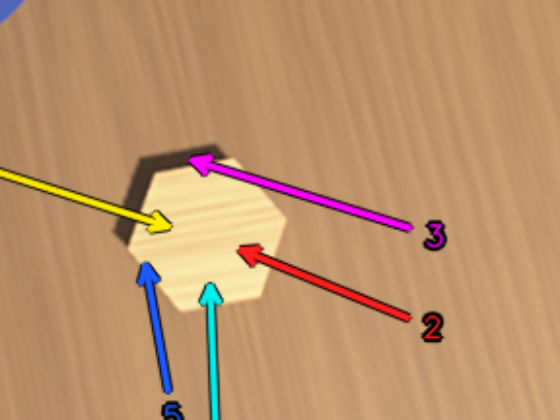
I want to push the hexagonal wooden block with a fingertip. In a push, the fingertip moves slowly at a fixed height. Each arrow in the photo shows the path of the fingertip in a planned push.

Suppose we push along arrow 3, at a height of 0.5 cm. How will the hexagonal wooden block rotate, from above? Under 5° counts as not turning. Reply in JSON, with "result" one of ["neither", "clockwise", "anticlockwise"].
{"result": "anticlockwise"}
